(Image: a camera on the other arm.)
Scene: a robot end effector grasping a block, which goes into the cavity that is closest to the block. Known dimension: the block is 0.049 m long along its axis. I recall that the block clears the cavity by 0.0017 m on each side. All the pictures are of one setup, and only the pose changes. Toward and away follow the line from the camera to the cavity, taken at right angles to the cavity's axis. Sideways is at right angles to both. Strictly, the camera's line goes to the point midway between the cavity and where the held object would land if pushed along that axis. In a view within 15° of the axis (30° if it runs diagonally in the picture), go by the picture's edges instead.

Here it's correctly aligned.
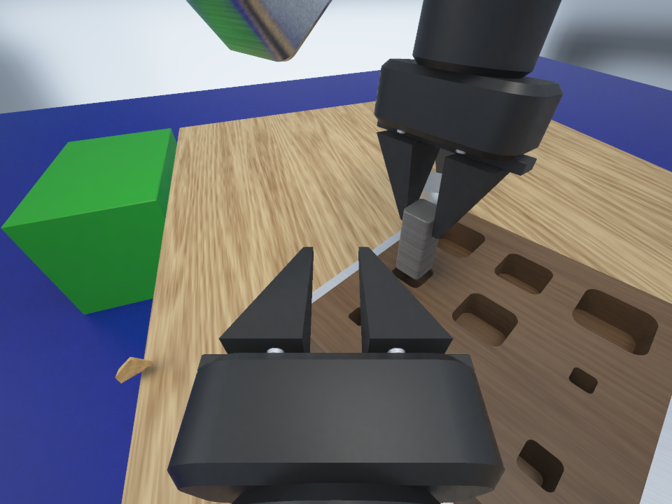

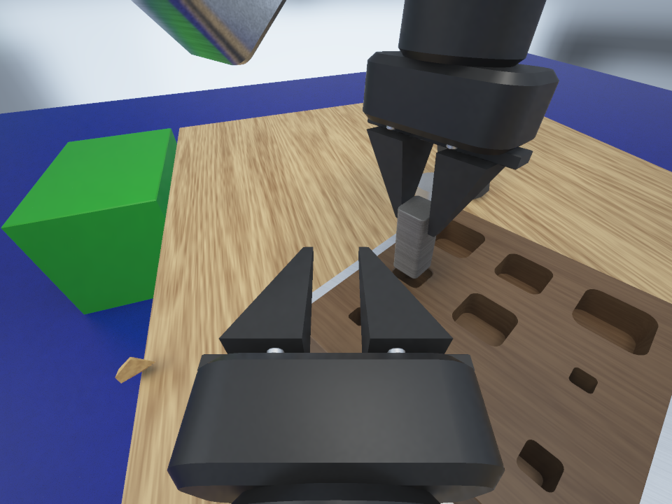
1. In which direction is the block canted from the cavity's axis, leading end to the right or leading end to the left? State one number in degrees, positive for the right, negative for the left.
2.1

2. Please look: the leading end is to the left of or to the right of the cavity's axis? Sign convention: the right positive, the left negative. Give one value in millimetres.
-1.3

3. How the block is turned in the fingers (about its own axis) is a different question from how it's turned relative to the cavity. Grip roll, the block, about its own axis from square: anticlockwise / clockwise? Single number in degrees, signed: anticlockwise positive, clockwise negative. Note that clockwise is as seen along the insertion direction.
0.0

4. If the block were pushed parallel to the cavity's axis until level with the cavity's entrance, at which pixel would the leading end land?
[410, 275]

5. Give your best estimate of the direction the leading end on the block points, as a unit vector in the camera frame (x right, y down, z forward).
[0.07, 0.72, 0.69]

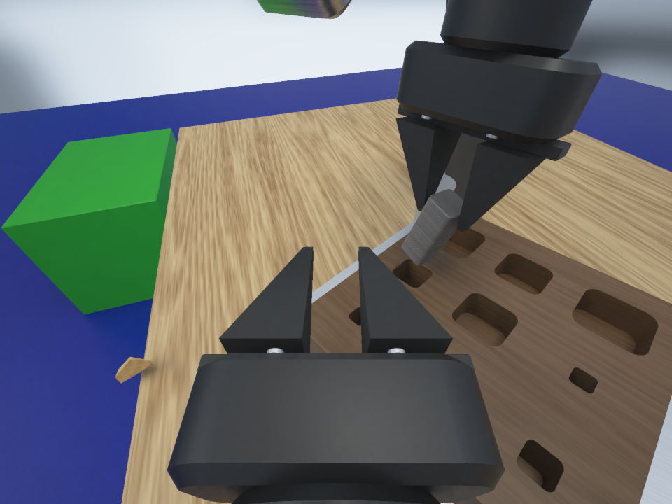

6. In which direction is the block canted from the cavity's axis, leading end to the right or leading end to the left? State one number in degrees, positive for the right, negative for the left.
-14.4

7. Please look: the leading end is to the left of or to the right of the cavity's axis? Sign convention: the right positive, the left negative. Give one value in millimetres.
1.2

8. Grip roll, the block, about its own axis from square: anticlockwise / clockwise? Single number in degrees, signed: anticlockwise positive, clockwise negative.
-10.3

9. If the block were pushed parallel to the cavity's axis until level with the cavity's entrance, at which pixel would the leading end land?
[415, 266]

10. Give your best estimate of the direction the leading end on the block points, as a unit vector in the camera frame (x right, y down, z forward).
[-0.17, 0.58, 0.80]

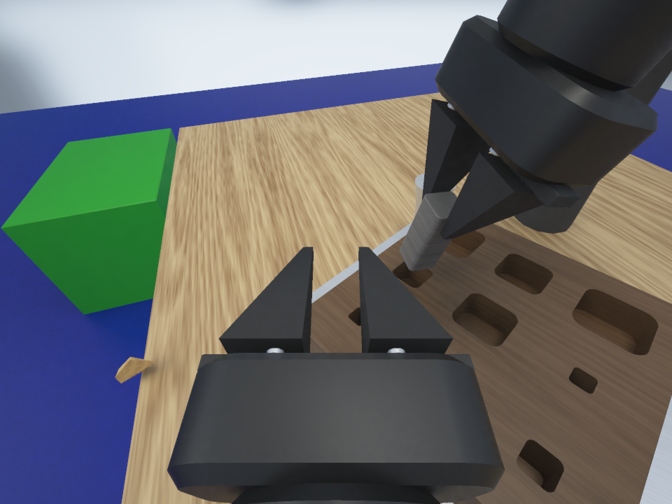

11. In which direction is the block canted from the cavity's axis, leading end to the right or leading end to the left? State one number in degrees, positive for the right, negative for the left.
-11.5

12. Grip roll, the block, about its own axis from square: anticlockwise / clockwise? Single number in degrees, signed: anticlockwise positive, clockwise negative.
0.0

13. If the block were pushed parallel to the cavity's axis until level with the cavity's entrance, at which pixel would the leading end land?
[412, 278]

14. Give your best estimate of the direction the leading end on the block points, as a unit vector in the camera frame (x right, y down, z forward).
[-0.13, 0.61, 0.78]

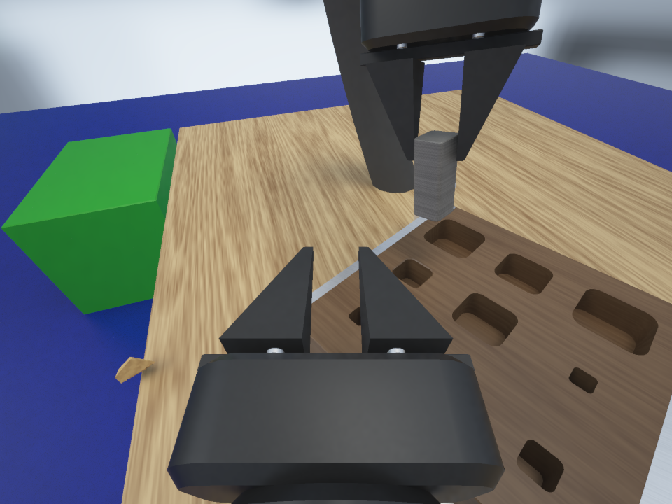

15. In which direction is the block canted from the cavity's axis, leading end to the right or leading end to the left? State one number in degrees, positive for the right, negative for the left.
8.3

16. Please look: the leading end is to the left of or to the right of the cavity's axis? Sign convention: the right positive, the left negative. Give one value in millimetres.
5.3

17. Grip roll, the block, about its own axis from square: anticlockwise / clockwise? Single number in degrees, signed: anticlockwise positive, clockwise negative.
-24.9

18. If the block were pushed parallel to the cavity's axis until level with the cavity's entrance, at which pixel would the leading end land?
[422, 259]

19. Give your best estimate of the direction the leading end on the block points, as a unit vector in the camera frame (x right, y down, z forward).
[0.14, 0.81, 0.57]

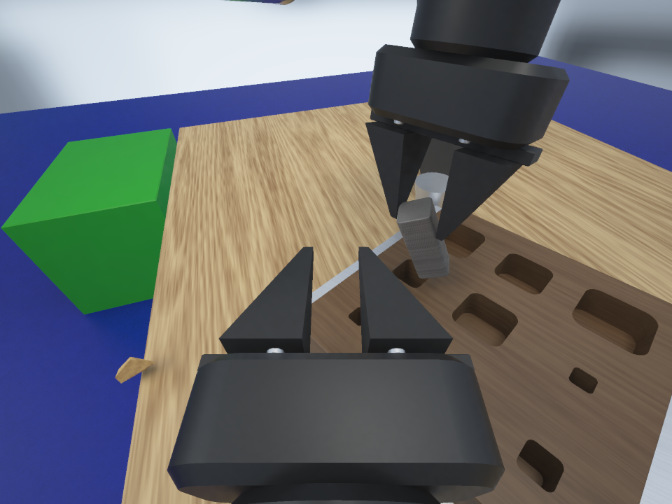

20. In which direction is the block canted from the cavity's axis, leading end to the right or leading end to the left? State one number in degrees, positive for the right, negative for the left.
22.2

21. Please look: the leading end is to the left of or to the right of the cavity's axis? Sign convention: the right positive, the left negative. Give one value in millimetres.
13.0

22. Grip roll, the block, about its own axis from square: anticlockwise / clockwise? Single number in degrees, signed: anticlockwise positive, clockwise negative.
30.9

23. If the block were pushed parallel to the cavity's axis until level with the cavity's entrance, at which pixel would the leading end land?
[429, 283]

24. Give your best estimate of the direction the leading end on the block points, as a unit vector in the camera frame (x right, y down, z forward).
[0.42, 0.70, 0.59]

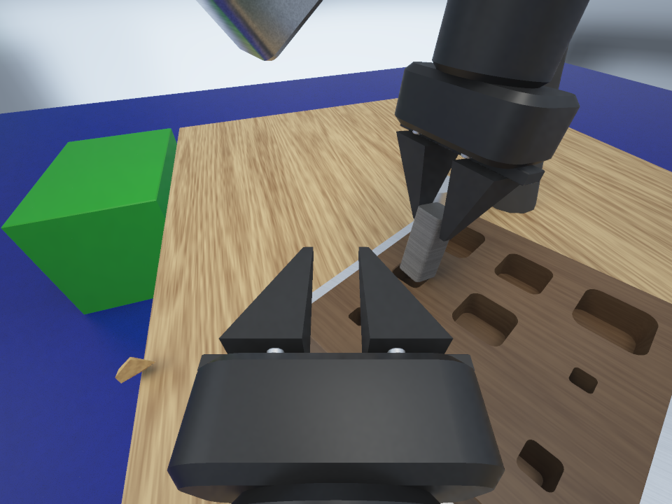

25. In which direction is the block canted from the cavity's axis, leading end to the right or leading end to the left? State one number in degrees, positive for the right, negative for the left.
-6.1

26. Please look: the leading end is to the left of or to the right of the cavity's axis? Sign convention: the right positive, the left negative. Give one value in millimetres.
2.9

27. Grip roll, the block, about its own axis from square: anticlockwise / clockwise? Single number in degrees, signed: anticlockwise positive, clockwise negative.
-0.2

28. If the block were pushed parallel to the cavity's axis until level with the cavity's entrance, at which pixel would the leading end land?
[416, 274]

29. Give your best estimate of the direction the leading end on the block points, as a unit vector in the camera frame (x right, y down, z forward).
[-0.13, 0.81, 0.57]

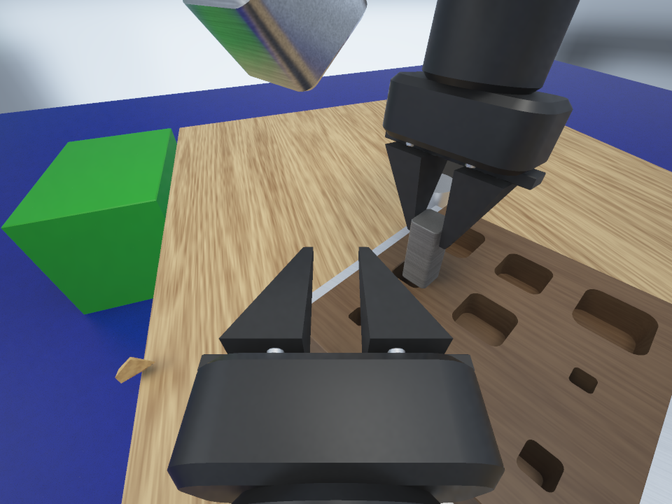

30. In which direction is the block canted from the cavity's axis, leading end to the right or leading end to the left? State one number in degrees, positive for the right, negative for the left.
0.0

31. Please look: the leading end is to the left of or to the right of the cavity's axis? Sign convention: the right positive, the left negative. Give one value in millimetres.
5.5

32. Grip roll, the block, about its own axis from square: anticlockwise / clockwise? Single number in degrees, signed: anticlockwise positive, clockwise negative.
0.0

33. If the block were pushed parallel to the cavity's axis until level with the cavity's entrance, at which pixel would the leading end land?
[420, 275]

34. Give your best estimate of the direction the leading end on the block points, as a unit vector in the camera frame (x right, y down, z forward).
[0.03, 0.73, 0.68]
